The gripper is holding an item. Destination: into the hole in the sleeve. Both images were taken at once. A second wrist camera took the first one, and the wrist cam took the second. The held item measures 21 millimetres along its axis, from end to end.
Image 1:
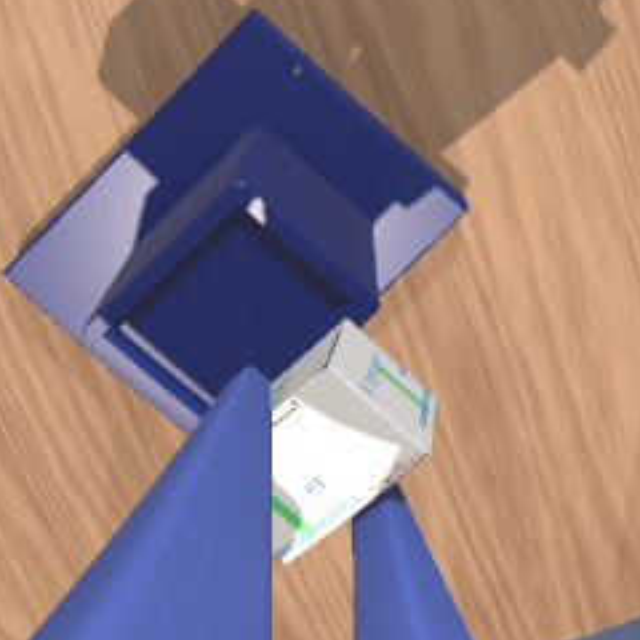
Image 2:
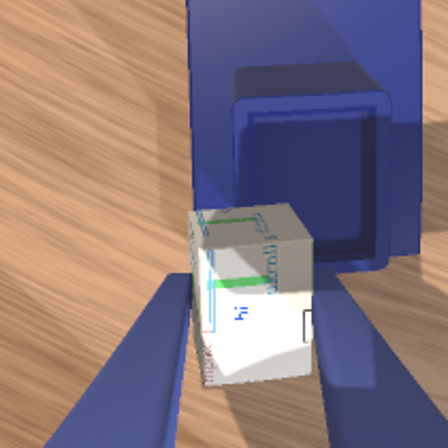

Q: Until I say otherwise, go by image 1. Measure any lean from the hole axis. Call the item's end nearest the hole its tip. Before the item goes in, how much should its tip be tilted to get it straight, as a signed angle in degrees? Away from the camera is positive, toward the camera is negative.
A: -5°
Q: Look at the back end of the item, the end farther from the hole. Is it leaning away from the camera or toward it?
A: Toward it
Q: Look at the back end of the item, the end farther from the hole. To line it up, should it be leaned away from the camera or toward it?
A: Away
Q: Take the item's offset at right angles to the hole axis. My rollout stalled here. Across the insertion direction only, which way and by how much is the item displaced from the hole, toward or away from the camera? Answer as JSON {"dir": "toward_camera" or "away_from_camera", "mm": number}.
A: {"dir": "away_from_camera", "mm": 2}
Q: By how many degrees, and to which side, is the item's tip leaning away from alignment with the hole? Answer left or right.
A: 8 degrees, right
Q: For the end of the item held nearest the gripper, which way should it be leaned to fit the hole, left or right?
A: right
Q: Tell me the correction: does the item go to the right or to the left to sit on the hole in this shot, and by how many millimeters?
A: To the left, 20 millimeters
